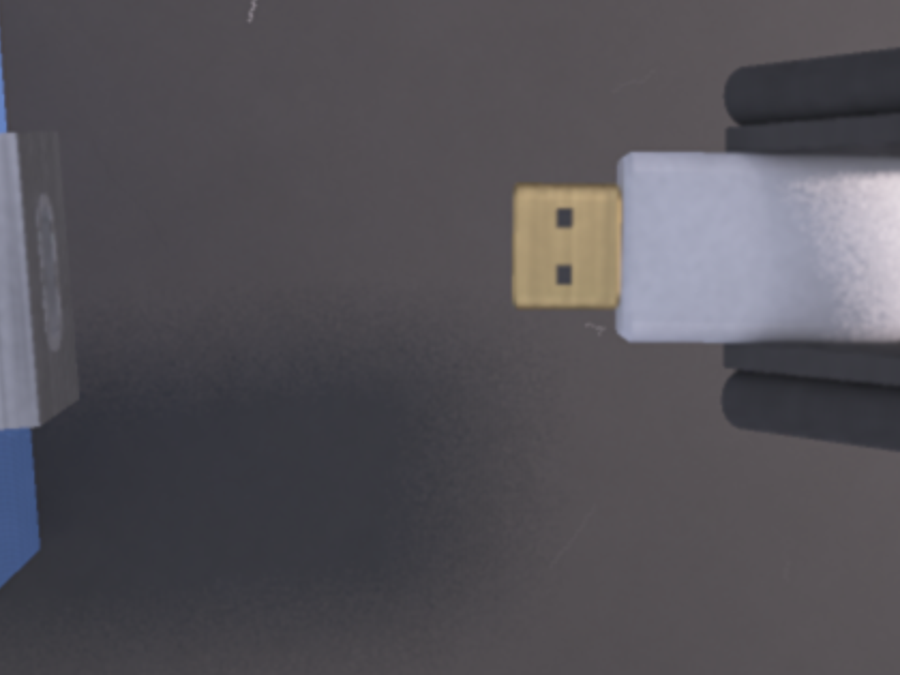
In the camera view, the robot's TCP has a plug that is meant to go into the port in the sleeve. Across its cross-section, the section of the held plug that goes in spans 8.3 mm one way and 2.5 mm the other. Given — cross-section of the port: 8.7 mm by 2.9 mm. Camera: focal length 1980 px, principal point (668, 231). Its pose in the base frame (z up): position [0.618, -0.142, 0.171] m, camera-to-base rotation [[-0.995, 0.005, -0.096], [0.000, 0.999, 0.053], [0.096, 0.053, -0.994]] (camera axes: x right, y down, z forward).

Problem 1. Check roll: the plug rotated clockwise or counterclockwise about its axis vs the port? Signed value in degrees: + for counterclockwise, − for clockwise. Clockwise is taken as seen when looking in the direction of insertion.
-3
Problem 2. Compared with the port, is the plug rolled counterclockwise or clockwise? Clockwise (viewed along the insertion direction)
Clockwise
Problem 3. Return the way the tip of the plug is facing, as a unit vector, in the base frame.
[1.00, -0.01, -0.01]
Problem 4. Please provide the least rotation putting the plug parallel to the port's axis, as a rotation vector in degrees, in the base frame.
[0, 0, 4]
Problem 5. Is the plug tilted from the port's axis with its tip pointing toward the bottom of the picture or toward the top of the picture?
Up
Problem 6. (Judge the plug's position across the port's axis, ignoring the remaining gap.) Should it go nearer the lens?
No
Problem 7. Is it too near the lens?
Yes
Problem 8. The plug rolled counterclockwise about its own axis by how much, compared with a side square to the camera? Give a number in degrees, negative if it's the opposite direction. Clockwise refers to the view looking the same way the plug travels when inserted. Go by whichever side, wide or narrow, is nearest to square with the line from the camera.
0
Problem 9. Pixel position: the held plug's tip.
(512, 245)
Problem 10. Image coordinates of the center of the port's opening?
(49, 272)
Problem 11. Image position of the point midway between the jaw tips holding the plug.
(811, 248)
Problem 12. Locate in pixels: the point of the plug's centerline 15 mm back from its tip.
(740, 247)
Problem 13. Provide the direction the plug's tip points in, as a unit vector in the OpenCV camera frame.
[-1.00, -0.01, -0.09]
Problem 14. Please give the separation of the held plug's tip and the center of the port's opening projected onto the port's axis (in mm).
30.0
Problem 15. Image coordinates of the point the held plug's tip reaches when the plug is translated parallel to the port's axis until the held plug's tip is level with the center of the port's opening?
(43, 276)
